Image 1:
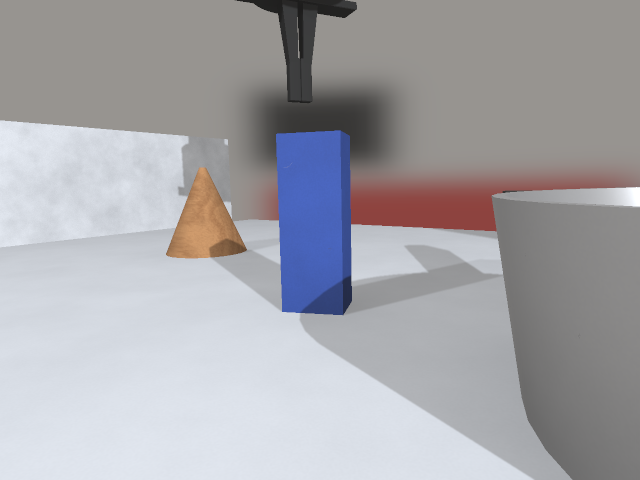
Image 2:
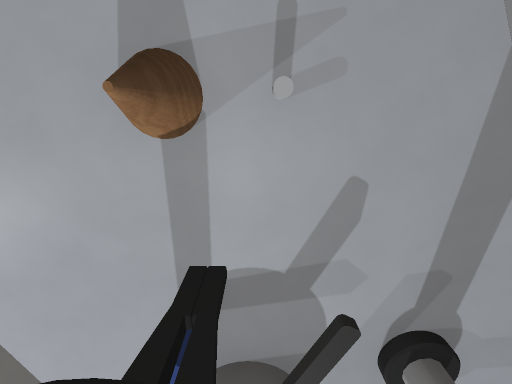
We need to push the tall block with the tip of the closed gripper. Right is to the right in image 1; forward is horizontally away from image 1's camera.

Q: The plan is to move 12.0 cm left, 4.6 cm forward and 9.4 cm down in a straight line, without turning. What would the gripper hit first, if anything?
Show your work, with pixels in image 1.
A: Path of the gripper's tip: (300, 101) to (177, 216)
Height above the table: 12.9 cm to 3.6 cm
After 12.8 cm, a finger hits the wooden cone at (205, 195).
Answer: The wooden cone
